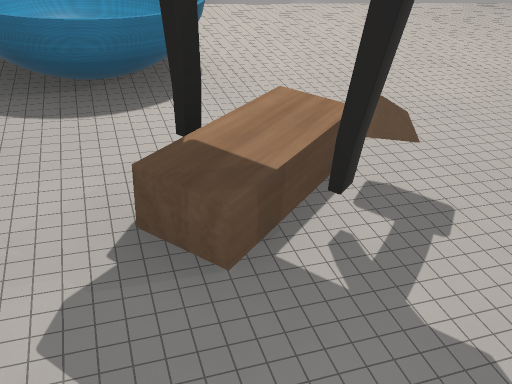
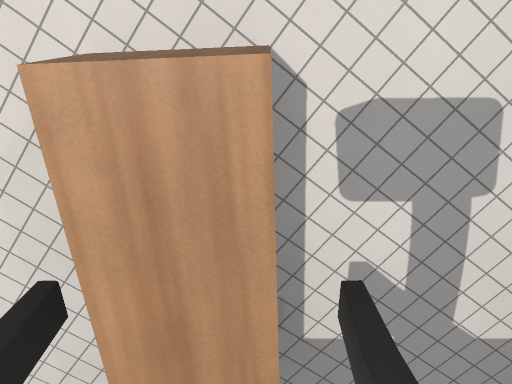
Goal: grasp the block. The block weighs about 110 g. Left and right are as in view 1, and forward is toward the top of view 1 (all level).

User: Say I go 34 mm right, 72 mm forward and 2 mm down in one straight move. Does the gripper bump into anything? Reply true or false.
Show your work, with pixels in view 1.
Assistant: Path of the gripper's tip: (258, 156) to (314, 106)
Height above the table: 21 mm to 19 mm
Nothing is in the way.
Answer: false
